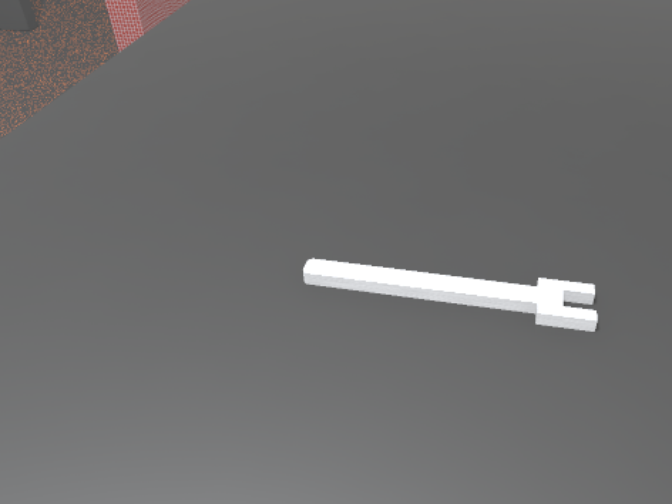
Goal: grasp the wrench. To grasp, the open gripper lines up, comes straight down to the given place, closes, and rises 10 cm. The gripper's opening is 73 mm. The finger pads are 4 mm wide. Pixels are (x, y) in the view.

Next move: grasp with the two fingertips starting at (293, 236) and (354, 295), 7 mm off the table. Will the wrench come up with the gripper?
No.
